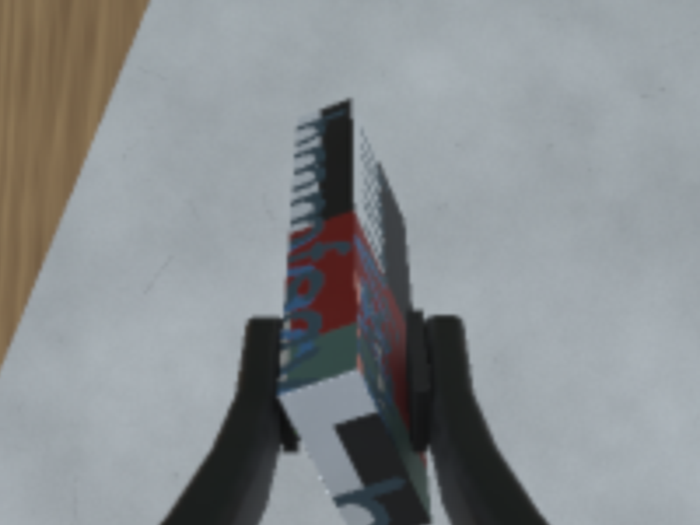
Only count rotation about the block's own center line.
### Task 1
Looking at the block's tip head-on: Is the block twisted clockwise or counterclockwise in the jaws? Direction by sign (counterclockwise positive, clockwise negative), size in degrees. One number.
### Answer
-21
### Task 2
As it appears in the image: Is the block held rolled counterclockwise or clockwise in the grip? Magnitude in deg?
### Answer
21° counterclockwise
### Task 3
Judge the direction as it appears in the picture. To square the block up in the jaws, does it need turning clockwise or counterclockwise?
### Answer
Clockwise
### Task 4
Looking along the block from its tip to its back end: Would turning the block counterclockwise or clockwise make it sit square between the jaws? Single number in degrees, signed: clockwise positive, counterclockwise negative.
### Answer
-21
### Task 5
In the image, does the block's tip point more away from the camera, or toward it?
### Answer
Away
